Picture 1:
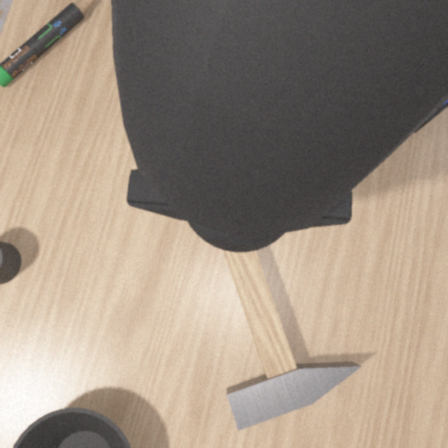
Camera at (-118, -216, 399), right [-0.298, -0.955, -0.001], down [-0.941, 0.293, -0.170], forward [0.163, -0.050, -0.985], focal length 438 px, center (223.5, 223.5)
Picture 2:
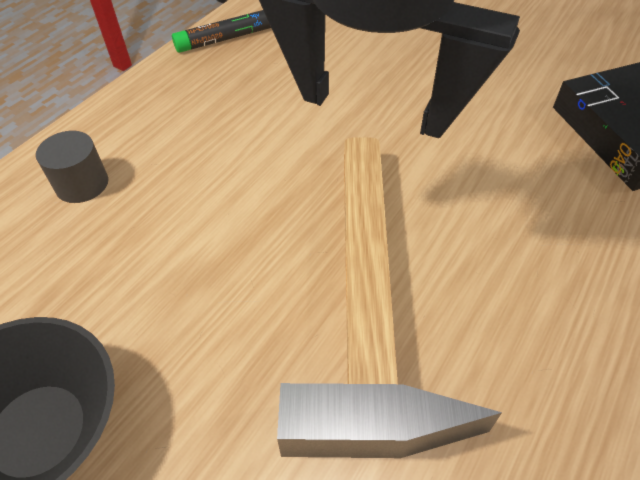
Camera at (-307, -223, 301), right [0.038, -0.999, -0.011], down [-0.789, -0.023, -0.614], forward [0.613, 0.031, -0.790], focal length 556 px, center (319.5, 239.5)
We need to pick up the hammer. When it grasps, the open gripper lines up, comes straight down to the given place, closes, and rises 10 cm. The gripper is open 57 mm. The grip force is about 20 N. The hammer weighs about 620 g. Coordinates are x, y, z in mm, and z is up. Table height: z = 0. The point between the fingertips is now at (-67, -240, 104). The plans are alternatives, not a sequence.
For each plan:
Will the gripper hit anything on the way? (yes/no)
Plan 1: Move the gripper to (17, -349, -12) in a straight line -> yes
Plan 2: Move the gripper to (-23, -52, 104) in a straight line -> no
